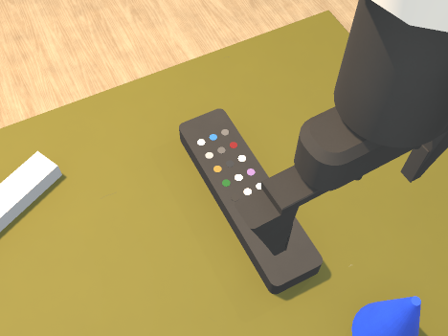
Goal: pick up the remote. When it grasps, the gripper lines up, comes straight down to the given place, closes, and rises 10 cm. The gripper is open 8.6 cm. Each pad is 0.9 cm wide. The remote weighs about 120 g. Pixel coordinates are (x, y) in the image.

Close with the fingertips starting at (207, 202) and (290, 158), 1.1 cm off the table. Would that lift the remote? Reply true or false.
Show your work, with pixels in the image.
Way in: clear.
The fingers overlap it by 0.8 cm from their tips.
Width at the pads: 4.7 cm
Once gripped, the pads press on it about 5° from head-on.
Weight: about 120 g
Center of mass: (244, 193), 0.9 cm horizontally from the middle of where it's gripped
The pads can hold that.
Answer: true
